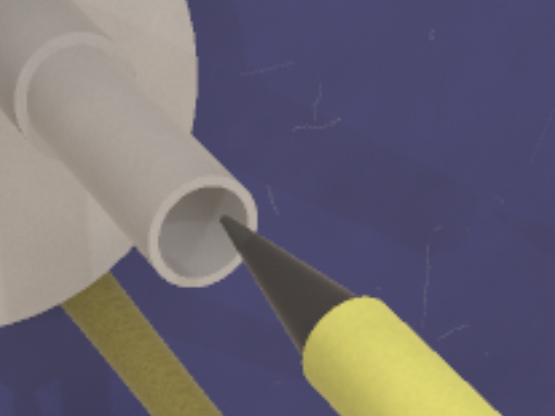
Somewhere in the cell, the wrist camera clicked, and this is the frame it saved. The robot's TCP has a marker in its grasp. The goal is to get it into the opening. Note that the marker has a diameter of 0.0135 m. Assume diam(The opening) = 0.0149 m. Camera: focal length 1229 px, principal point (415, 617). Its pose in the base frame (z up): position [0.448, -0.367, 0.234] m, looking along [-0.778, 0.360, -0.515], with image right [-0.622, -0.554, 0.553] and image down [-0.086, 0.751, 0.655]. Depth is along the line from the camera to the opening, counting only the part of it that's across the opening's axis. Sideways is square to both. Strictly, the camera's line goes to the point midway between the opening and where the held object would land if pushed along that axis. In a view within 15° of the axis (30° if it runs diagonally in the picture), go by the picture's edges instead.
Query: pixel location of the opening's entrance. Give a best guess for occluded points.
(204, 233)
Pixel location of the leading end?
(224, 219)
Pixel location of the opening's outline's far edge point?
(231, 261)
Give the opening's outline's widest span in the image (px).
100 px
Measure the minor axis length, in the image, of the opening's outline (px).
80 px
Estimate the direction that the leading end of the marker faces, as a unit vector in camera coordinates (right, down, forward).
[-0.57, -0.66, 0.48]
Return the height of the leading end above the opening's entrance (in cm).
1.2 cm
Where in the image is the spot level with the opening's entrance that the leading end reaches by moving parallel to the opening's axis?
(185, 178)
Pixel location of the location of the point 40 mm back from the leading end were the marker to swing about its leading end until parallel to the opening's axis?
(380, 380)
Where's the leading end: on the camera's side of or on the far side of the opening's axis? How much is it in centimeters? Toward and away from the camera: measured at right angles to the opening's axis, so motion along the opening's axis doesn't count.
camera's side, 0.9 cm
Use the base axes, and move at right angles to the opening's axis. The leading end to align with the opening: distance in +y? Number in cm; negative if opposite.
0.6
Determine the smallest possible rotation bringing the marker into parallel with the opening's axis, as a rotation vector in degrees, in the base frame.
[0, 2, 0]
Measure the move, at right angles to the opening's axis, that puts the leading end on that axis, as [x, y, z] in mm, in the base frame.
[-7.6, 6.1, 0.0]
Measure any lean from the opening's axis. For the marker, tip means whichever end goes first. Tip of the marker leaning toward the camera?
Yes
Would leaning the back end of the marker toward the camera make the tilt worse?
No
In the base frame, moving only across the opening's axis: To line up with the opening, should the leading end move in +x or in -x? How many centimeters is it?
-x, 0.8 cm
